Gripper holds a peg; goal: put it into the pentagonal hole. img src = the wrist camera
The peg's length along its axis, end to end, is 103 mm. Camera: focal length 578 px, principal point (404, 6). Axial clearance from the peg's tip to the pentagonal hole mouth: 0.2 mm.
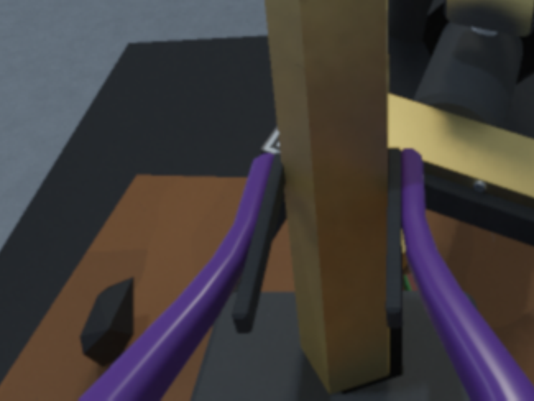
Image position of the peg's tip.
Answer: (349, 346)

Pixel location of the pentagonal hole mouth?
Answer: (362, 346)

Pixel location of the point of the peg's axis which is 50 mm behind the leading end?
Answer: (341, 187)

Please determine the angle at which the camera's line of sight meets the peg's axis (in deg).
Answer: 35 degrees

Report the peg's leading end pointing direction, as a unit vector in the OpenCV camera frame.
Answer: [-0.01, 0.91, 0.42]

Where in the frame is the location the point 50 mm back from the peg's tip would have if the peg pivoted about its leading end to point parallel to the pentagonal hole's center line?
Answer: (341, 187)

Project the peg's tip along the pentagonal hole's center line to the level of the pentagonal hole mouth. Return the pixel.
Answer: (349, 346)

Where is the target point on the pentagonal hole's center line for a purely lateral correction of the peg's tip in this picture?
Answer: (362, 345)

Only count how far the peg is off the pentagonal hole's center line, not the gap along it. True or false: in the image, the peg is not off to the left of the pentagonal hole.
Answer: False
